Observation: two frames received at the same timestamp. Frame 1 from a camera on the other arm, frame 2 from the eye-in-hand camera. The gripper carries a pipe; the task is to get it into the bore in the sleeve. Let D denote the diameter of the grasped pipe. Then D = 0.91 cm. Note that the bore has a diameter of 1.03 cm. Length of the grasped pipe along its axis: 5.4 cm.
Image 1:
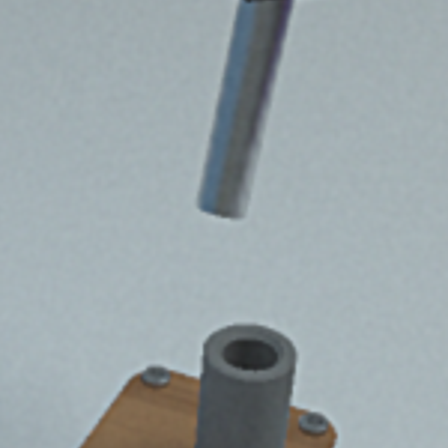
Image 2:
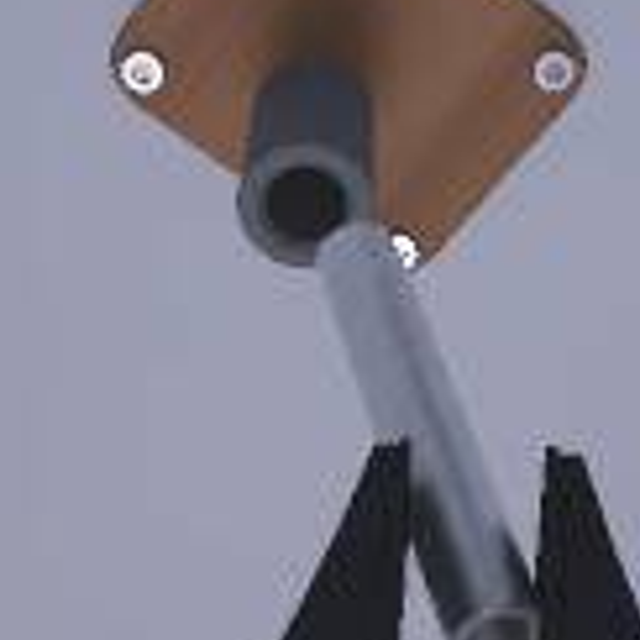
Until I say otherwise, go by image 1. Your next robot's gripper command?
Tilt the pipe's back end 7° to the left and 17° nearer to the camera, pivoting on its leading end. Move the pipe 7.7 mm to the right and 4.1 mm nearer to the camera. Then slide it straight in.
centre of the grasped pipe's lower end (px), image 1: (220, 210)
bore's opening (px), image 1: (250, 350)
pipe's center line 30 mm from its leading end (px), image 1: (259, 31)
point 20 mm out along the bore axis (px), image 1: (260, 256)
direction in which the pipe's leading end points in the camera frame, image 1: [-0.21, 0.87, 0.45]
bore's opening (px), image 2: (305, 207)
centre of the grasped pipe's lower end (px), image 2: (356, 256)
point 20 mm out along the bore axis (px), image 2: (300, 280)
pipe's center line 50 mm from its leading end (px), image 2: (486, 605)
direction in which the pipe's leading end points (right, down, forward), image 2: [-0.25, -0.69, 0.68]
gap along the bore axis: 25.6 mm
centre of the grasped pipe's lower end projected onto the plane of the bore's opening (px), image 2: (358, 164)
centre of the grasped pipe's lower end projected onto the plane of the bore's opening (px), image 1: (209, 332)

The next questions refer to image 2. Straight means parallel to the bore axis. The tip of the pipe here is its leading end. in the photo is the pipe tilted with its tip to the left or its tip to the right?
left

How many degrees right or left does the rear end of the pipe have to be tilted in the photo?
14° left.

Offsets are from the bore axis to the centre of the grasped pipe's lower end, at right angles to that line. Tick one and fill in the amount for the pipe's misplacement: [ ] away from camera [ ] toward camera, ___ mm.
Toward camera, 6.1 mm
